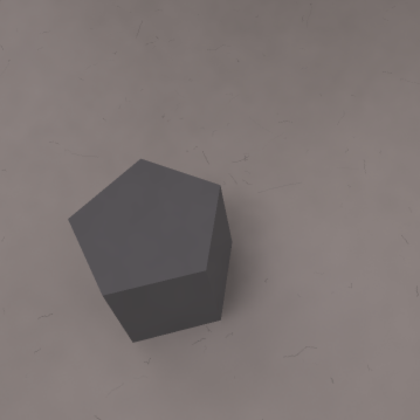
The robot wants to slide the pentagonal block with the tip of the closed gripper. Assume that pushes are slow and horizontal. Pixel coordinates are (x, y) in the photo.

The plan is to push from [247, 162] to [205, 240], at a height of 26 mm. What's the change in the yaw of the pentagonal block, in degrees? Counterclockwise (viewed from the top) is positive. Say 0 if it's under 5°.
-19
